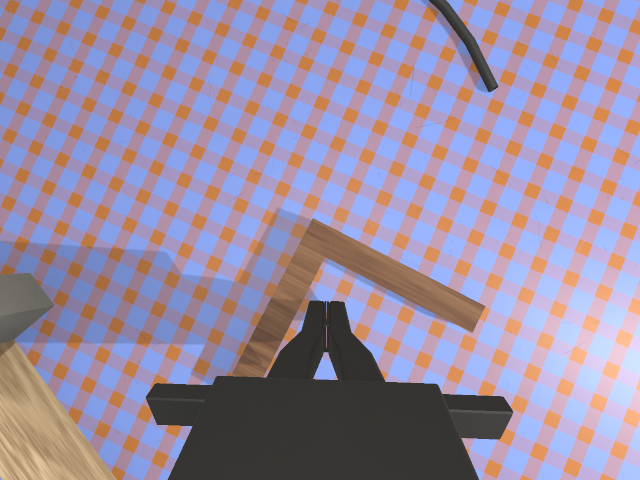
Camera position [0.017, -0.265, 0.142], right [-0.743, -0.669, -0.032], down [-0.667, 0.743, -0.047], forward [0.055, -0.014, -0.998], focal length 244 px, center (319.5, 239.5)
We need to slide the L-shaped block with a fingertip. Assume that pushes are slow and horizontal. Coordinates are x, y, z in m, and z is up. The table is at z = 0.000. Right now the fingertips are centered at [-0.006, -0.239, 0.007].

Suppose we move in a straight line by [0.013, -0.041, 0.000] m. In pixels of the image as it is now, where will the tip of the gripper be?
[358, 241]

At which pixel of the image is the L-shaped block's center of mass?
[334, 296]

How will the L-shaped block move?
It slides along with almost no turn.
